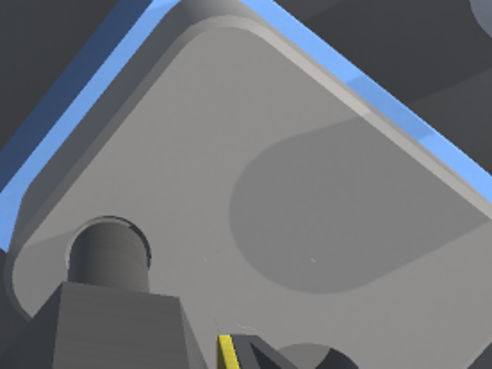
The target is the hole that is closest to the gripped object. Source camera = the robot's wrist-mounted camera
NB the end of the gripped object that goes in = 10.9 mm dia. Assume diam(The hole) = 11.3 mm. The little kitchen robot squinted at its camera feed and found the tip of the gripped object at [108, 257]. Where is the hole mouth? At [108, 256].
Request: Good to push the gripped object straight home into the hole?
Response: Yes. It's lined up and straight, so guide it straight in.
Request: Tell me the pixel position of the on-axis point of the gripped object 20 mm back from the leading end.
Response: [107, 307]
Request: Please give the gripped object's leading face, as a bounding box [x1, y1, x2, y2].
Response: [74, 225, 141, 288]
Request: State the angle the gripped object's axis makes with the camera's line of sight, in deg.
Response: 18.4
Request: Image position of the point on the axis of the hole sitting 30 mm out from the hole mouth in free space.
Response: [107, 337]
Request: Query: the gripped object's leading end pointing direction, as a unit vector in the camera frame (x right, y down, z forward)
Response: [0.02, -0.21, 0.98]
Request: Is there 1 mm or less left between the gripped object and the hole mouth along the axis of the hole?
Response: Yes
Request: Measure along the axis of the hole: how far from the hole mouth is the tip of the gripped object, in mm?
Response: 0.2 mm
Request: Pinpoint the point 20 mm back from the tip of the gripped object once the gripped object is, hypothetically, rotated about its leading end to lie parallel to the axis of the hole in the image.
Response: [107, 307]
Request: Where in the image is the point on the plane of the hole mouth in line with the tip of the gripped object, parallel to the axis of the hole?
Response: [108, 256]
